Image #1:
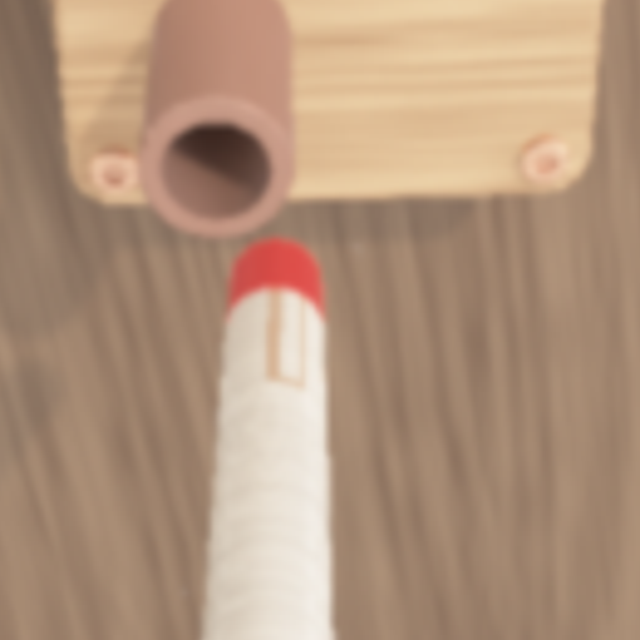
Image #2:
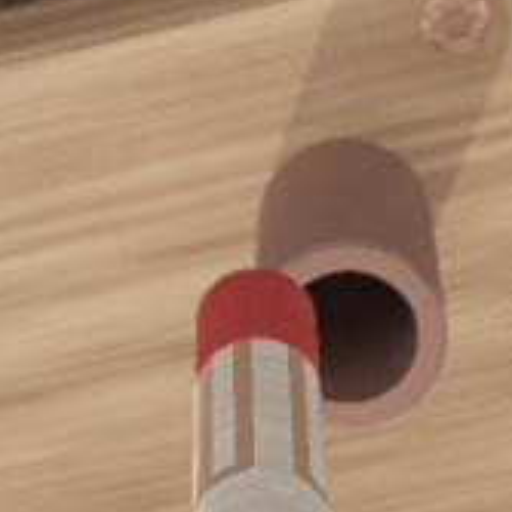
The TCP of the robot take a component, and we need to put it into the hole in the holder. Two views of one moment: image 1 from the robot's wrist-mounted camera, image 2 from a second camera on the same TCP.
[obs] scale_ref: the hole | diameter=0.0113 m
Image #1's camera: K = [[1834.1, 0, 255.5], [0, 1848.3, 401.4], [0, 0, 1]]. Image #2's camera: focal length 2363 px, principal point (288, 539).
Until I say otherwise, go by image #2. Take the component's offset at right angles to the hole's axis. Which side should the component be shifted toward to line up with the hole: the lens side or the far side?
the far side

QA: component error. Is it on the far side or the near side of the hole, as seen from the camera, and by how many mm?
Near side, 5.0 mm

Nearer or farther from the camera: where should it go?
farther

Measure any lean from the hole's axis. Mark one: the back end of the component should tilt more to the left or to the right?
left

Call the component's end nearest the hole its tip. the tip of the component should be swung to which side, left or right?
right

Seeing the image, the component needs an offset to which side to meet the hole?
The right

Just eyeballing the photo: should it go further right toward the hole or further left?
It should go further right.

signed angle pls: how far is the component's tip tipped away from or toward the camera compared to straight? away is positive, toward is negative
-7°

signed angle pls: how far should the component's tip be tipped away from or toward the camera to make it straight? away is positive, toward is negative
+7°

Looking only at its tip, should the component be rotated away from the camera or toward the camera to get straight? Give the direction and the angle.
Away from the camera, 7°
